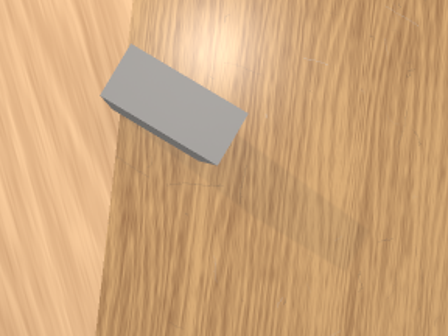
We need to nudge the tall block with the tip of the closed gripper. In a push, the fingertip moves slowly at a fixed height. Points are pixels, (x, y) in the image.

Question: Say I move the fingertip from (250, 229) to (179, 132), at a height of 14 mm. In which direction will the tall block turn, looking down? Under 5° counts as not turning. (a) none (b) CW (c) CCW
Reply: a
